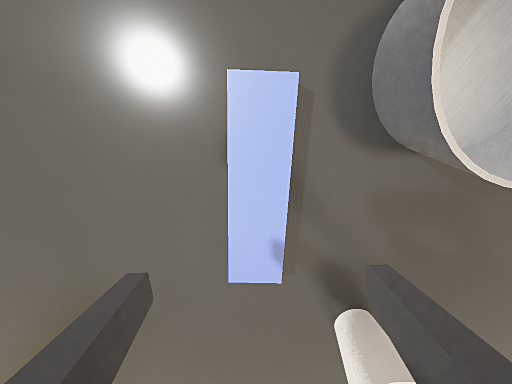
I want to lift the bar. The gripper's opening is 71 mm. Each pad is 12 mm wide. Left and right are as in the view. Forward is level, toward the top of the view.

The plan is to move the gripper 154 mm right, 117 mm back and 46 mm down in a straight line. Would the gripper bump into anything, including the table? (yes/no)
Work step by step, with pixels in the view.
Path of the gripper's tip: (258, 281) to (473, 369)
Height above the table: 121 mm to 75 mm
Nothing is in the way.
Answer: no
